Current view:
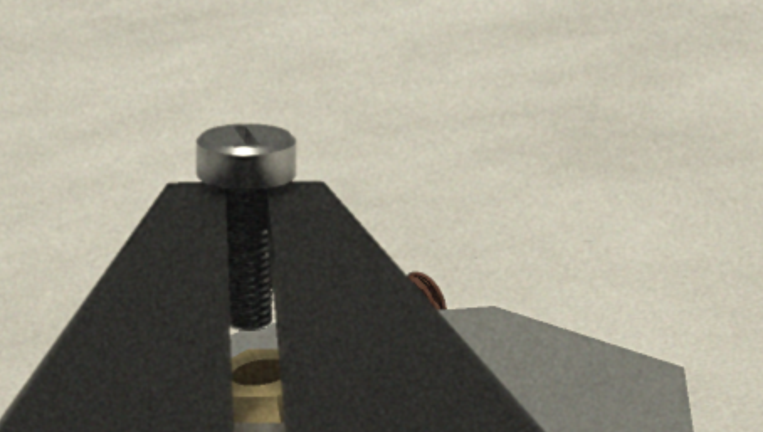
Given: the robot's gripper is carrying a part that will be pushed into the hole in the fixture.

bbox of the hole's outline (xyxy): [230, 358, 293, 385]
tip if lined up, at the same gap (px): (252, 320)
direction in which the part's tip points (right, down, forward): [0.02, 0.98, 0.21]
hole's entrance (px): (261, 372)
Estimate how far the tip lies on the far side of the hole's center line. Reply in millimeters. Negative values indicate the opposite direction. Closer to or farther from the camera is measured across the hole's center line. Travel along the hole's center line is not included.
-0.4
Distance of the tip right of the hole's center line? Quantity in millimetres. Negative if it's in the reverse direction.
-0.6
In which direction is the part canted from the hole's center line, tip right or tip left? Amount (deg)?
left, 9.0 degrees
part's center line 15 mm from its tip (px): (246, 198)
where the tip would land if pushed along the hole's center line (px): (256, 374)
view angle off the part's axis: 68.0 degrees
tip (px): (247, 322)
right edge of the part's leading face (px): (272, 321)
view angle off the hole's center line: 66.8 degrees
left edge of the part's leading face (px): (222, 322)
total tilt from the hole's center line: 9.0 degrees
